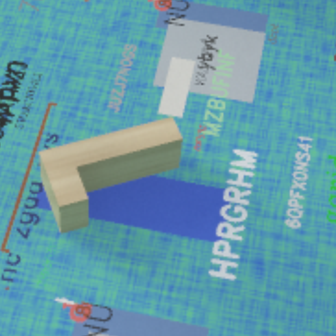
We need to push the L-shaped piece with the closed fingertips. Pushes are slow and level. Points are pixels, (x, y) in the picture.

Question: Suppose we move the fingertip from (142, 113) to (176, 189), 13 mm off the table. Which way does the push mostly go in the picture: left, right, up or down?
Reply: down

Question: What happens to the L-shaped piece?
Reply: It slides, and turns clockwise by about 50° (seen from above).
